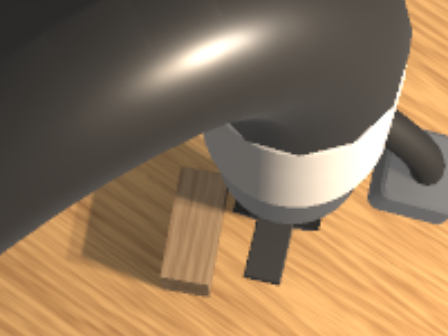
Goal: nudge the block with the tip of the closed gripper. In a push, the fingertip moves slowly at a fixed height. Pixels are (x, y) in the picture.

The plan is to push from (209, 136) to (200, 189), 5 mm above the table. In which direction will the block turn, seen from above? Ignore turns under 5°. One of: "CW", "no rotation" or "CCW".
no rotation
